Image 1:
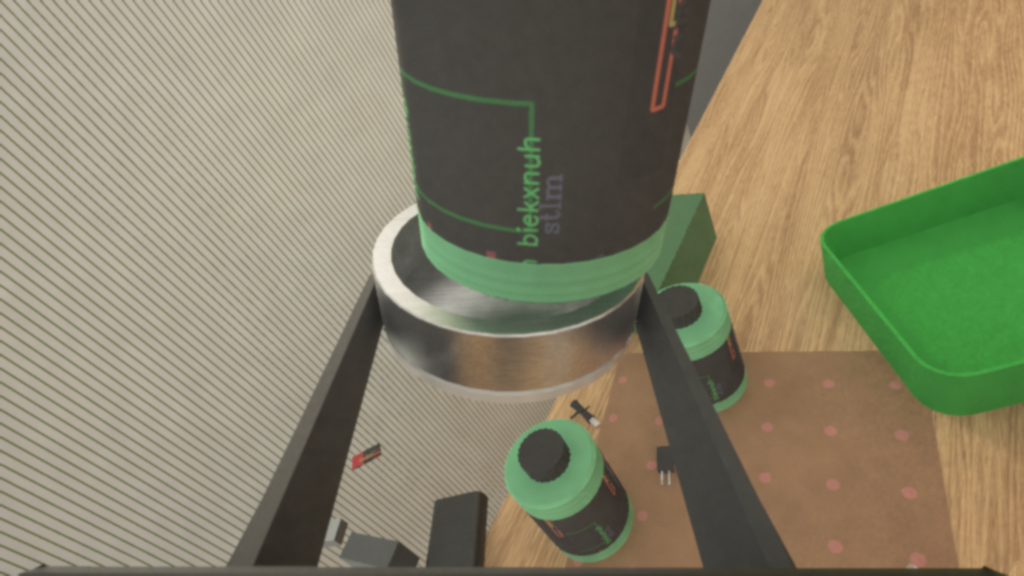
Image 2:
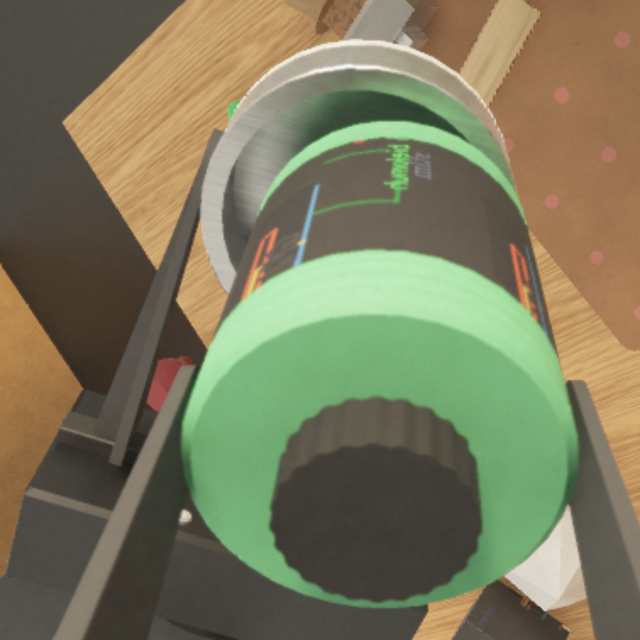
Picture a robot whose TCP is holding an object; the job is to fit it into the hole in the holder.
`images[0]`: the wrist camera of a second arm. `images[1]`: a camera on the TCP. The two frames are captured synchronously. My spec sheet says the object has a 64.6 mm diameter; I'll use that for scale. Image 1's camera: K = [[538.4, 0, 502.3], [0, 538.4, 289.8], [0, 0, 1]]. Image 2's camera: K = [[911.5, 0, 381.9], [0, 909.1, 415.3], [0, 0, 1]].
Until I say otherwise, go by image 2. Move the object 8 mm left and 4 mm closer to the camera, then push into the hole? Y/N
Yes. It's already straight, so go ahead.
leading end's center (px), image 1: (540, 233)
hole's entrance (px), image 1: (508, 244)
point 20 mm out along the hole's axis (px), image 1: (509, 178)
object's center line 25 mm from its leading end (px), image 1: (542, 146)
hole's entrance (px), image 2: (360, 230)
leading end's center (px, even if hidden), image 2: (391, 255)
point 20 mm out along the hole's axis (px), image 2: (356, 268)
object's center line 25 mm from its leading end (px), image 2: (388, 305)
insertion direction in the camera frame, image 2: [0.02, -0.58, 0.82]
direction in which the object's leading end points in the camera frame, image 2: [0.03, -0.58, 0.82]
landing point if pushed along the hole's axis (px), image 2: (391, 247)
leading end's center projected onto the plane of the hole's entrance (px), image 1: (539, 246)
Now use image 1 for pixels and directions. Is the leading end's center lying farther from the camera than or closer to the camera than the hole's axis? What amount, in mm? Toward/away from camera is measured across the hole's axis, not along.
1 mm closer
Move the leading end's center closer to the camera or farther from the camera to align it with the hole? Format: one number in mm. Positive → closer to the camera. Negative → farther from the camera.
-1
